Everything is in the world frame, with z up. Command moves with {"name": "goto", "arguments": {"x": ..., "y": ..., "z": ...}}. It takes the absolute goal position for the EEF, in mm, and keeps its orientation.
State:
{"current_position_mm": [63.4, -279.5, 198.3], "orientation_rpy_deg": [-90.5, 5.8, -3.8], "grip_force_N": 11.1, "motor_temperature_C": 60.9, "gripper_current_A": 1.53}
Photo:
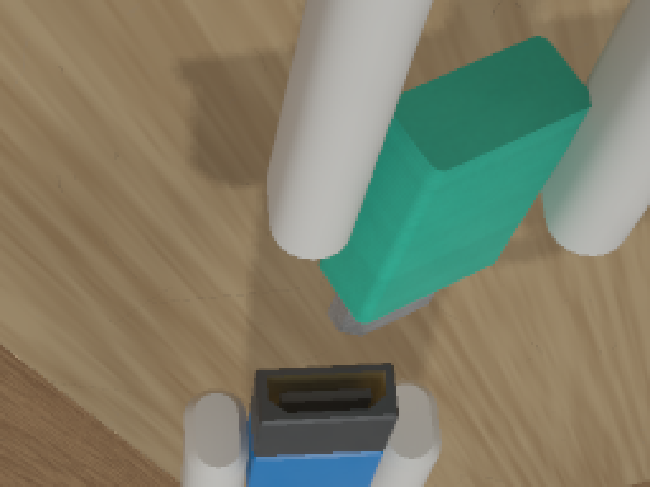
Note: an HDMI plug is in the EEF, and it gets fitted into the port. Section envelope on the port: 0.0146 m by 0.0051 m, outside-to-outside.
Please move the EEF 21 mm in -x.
{"name": "goto", "arguments": {"x": 42.4, "y": -279.5, "z": 198.3}}
